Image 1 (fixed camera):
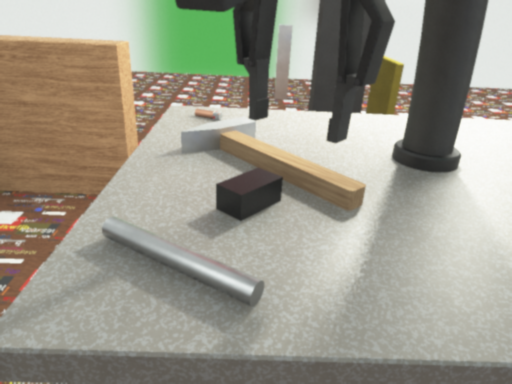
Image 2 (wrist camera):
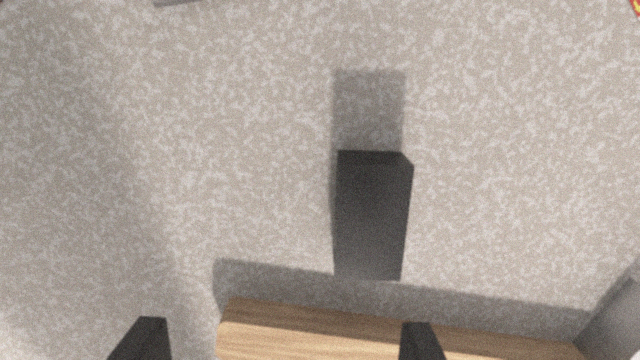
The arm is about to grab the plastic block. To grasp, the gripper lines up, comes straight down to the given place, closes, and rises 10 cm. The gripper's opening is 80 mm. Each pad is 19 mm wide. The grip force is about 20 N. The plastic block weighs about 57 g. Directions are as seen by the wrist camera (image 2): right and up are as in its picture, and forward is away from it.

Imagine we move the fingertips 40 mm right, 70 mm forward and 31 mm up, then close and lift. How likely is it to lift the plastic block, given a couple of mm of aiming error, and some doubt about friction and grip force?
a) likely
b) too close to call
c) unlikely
a

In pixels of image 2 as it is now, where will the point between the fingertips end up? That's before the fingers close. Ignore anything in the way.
(370, 226)

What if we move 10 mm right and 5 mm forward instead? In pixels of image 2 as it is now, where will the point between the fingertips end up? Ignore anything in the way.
(313, 335)

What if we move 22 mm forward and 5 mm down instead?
(290, 329)

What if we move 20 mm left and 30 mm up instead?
(228, 254)

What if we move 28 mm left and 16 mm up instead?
(205, 296)

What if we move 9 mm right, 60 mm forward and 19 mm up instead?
(313, 252)

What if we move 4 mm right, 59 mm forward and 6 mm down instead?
(304, 301)

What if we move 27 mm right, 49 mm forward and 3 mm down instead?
(350, 301)
